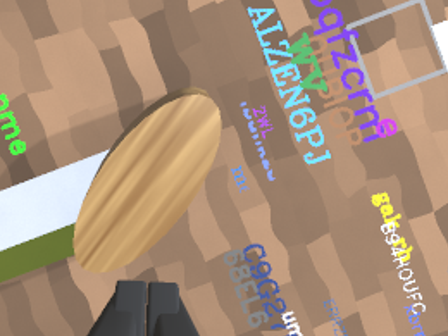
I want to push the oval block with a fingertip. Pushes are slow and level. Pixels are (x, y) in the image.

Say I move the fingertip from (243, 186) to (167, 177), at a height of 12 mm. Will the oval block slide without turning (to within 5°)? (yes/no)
yes

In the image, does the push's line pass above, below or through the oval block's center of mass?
Through it

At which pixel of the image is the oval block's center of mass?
(147, 175)

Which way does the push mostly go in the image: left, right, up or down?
left
